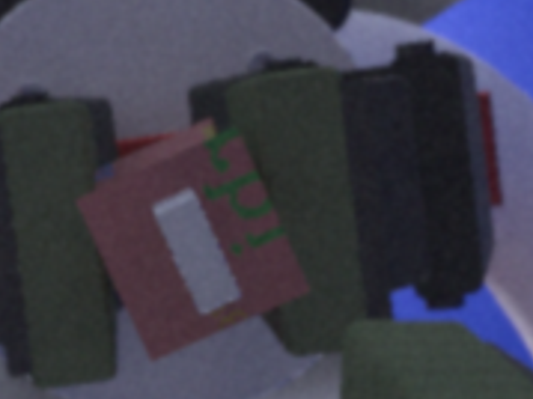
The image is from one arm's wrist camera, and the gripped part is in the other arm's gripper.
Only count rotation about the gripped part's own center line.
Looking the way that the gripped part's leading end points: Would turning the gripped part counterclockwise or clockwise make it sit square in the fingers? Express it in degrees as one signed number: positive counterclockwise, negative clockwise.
17
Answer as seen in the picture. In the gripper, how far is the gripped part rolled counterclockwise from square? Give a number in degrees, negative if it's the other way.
17
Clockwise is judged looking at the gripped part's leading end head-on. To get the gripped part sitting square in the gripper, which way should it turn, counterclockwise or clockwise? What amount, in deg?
Clockwise, 17°
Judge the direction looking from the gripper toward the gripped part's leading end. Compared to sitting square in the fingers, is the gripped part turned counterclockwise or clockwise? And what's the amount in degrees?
Clockwise, 17°
